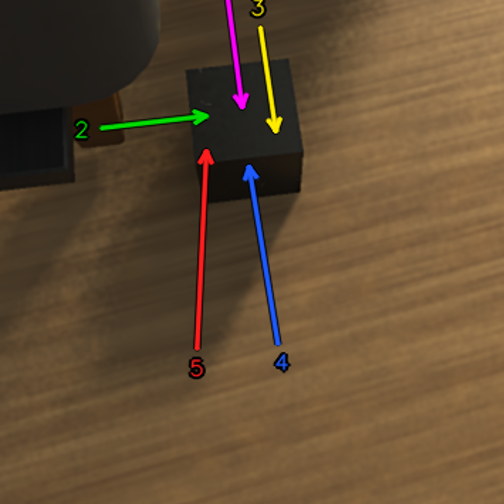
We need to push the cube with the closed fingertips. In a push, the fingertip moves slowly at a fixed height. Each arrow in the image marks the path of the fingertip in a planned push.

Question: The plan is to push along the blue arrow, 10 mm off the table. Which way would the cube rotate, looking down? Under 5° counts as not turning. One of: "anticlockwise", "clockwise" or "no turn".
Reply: no turn

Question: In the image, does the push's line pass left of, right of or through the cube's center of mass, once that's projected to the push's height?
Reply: Through it

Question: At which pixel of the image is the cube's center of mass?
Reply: [244, 133]

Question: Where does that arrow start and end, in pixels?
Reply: From [277, 343] to [249, 166]
